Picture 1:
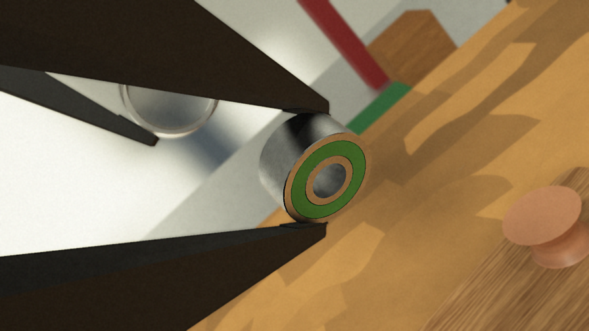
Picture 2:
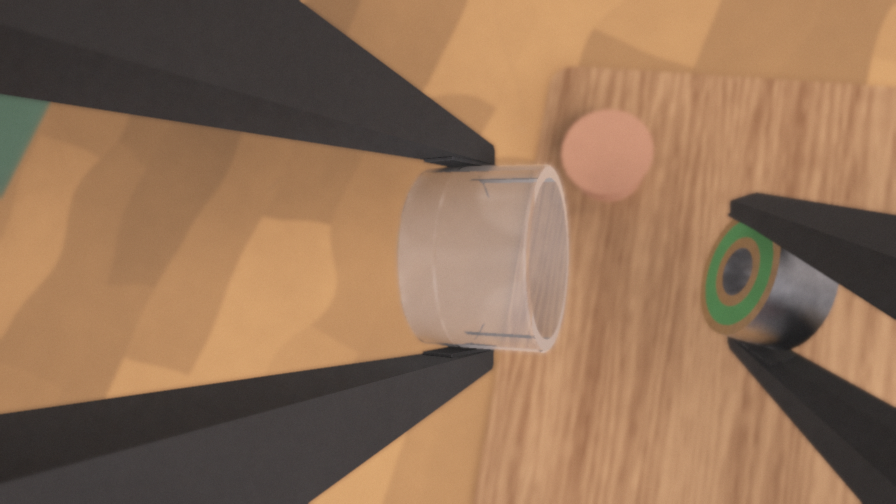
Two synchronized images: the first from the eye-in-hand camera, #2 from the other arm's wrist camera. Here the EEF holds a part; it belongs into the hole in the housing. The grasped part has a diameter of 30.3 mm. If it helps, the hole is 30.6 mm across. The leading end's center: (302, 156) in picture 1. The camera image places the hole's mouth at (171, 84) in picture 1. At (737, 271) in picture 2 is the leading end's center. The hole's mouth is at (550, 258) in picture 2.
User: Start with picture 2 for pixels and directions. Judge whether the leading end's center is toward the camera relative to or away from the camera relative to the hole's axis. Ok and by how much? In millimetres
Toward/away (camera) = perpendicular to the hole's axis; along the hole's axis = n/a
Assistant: away, 47 mm

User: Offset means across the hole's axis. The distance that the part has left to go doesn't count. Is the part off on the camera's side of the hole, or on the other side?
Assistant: the other side

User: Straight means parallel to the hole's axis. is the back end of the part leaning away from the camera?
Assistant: yes

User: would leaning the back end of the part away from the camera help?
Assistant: no

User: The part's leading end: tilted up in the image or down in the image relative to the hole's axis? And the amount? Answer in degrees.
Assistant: up, 14.1°

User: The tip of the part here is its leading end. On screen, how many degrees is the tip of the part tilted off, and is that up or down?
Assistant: 14.1°, up

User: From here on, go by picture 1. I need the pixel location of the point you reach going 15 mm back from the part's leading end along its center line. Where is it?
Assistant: (329, 180)

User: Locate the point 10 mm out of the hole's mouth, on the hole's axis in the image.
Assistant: (171, 79)

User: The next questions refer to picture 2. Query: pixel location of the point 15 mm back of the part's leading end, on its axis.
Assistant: (793, 288)

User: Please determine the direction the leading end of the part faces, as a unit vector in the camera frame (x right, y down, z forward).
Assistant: [-0.95, -0.27, -0.16]

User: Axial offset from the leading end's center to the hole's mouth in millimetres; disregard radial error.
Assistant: 33 mm

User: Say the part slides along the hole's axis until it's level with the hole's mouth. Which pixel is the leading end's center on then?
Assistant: (592, 268)

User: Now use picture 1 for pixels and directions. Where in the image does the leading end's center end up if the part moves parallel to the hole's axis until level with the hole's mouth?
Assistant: (276, 158)
